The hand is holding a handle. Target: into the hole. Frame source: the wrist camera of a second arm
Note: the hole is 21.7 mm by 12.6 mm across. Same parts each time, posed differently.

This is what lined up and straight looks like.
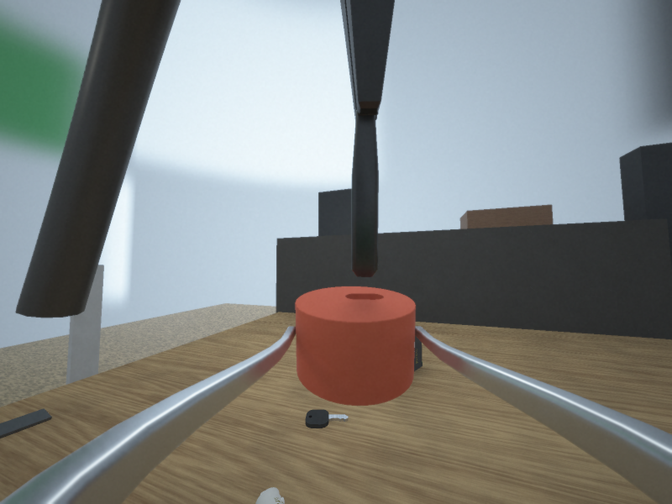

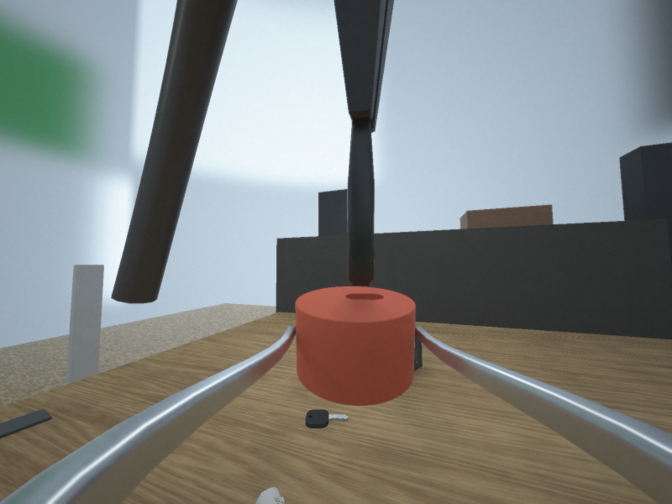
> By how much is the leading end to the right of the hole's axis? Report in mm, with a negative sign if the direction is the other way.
-2.1
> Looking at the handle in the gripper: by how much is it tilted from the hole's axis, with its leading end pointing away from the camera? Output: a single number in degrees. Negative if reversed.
0.1
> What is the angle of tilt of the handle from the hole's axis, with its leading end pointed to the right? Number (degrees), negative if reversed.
0.1
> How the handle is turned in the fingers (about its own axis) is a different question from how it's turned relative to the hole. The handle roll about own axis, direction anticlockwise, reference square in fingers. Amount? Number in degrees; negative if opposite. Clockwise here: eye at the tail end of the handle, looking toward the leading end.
11.6
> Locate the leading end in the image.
[360, 285]
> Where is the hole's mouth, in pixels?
[364, 296]
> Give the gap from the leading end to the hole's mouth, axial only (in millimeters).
6.6 mm

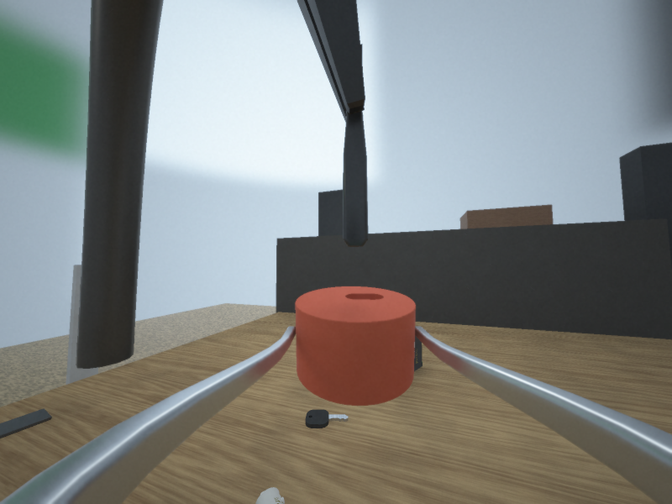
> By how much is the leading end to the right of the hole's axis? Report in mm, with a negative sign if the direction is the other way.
-5.2
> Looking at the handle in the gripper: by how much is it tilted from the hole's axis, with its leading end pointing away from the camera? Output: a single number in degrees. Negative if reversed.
-14.9
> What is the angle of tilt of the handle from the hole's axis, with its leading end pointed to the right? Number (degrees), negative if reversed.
0.9
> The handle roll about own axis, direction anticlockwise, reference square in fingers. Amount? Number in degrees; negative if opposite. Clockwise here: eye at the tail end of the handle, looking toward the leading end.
-2.9
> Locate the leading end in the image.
[355, 246]
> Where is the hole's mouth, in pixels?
[364, 296]
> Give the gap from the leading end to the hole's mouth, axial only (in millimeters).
28.5 mm

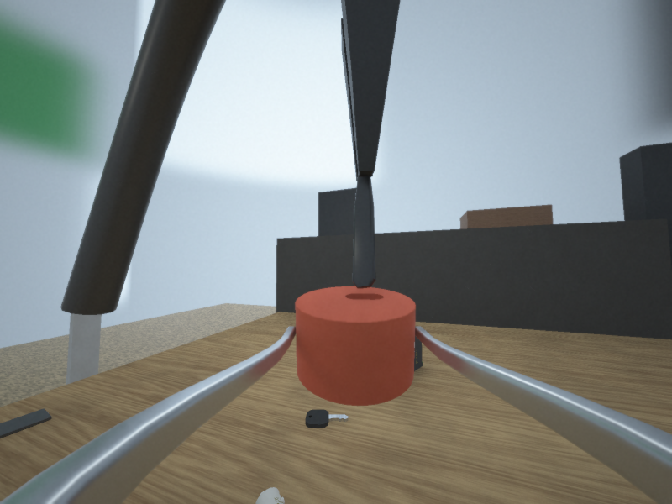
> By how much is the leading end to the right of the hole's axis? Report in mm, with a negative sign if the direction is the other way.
-0.3
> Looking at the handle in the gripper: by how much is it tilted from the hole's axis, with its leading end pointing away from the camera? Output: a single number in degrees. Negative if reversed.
-30.8
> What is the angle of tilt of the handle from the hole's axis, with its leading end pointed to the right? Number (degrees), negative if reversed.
0.3
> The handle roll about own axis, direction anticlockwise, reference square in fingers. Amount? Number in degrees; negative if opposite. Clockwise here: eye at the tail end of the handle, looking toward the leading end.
-29.2
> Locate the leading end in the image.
[363, 287]
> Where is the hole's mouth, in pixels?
[364, 296]
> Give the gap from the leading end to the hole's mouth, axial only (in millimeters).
3.9 mm

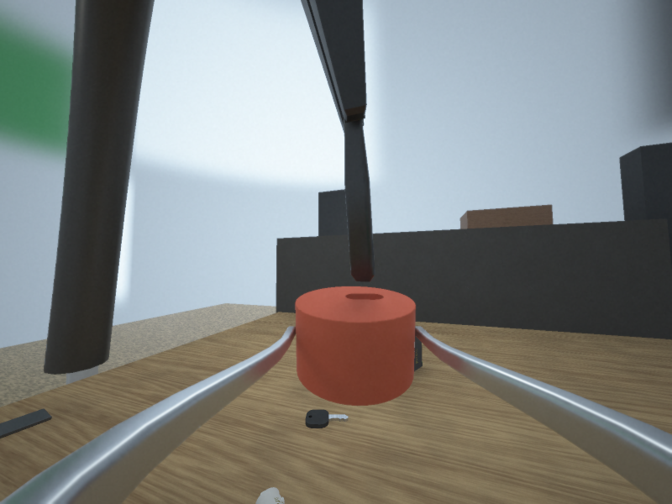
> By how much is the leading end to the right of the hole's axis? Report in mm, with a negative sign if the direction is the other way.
-0.8
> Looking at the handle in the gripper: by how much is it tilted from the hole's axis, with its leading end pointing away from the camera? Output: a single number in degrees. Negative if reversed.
2.8
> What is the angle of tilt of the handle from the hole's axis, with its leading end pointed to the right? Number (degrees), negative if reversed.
3.9
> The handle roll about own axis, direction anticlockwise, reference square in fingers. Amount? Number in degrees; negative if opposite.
-27.8
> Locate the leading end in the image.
[363, 280]
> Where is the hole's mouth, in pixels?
[364, 296]
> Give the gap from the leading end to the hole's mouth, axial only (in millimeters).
8.2 mm

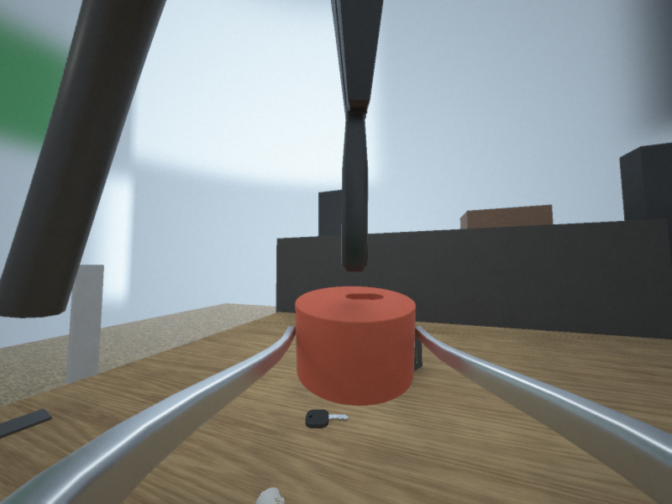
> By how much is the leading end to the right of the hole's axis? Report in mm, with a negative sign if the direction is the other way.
-5.6
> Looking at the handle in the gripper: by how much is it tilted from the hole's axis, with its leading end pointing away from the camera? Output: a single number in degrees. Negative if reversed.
-2.7
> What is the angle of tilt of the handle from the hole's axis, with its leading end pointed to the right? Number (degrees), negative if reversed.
0.0
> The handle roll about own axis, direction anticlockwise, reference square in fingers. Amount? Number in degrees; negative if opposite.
0.0
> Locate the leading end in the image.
[354, 271]
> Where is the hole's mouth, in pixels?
[364, 296]
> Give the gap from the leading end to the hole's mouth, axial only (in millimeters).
14.5 mm

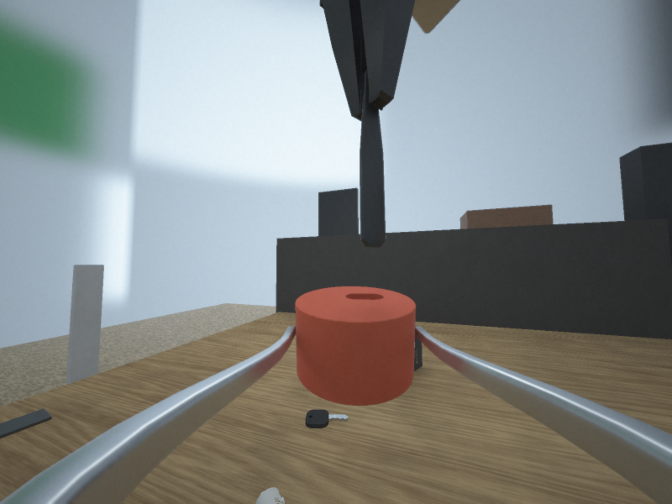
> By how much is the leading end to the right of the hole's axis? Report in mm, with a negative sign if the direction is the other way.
4.8
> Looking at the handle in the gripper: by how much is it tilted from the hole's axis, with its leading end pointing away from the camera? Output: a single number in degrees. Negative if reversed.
-12.6
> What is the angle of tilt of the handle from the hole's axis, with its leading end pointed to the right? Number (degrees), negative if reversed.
1.5
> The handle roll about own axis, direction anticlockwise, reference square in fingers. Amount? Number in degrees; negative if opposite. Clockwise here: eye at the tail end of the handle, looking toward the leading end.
-28.4
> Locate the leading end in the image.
[373, 246]
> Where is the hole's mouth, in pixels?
[364, 296]
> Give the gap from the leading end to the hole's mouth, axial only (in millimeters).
28.2 mm

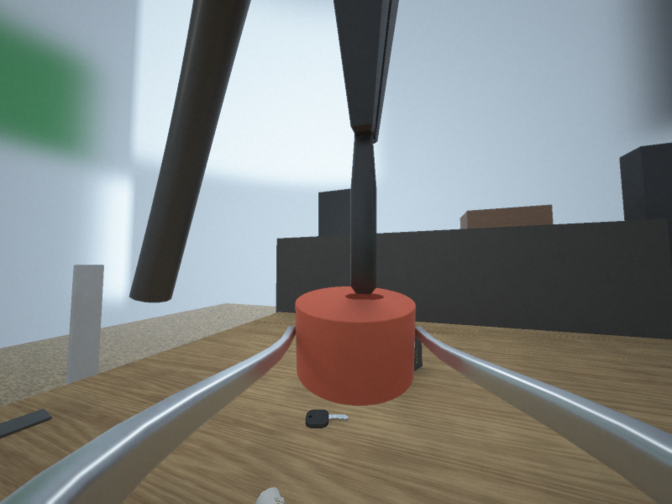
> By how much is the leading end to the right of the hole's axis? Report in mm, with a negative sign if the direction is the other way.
-0.5
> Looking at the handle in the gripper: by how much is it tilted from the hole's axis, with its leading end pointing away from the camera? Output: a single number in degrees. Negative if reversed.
-3.7
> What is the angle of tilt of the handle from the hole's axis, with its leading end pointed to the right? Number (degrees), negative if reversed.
0.4
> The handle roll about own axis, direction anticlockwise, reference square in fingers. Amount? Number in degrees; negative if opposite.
0.0
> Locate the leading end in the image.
[363, 293]
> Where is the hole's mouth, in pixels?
[364, 296]
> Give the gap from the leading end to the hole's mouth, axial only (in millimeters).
2.3 mm
